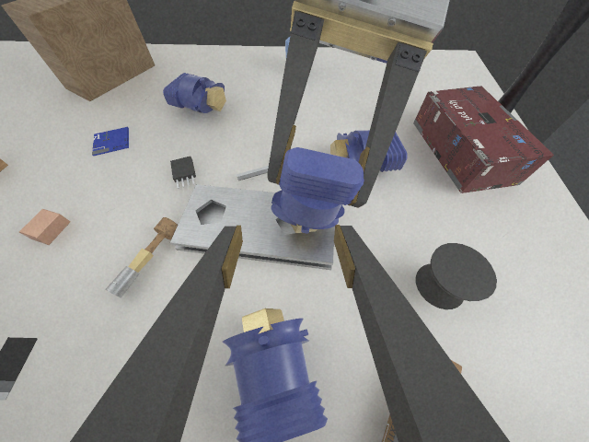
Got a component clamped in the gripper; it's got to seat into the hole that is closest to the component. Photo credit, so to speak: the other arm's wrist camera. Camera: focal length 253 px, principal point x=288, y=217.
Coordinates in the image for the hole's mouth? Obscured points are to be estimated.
x=292, y=221
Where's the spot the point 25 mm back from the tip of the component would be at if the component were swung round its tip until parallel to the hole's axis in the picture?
x=303, y=201
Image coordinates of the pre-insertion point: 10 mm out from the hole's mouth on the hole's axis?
x=292, y=214
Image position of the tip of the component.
x=302, y=220
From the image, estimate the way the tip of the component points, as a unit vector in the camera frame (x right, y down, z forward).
[-0.16, 0.51, 0.85]
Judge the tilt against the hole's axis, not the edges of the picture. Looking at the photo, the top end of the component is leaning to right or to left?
right
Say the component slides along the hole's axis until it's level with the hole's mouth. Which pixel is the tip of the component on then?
x=302, y=226
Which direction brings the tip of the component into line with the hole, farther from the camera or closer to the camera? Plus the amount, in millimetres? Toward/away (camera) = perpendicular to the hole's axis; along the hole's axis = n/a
5 mm farther
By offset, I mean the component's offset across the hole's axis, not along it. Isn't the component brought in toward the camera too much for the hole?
Yes
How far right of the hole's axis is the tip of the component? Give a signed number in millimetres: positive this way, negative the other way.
9
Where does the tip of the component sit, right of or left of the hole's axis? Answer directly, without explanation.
right
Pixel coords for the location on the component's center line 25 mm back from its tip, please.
x=309, y=202
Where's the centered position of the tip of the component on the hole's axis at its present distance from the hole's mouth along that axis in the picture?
x=292, y=215
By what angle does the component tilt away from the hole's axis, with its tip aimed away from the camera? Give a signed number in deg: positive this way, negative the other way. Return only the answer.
2
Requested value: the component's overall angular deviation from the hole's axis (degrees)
10
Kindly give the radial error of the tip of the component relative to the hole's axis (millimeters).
10
